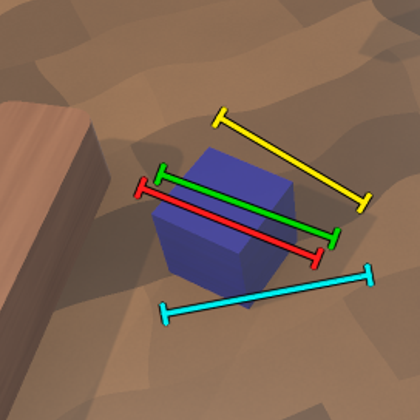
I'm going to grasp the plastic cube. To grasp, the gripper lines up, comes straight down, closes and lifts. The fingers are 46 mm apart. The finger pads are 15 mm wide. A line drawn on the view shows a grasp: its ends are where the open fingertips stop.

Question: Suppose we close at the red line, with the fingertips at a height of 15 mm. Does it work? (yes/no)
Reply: yes
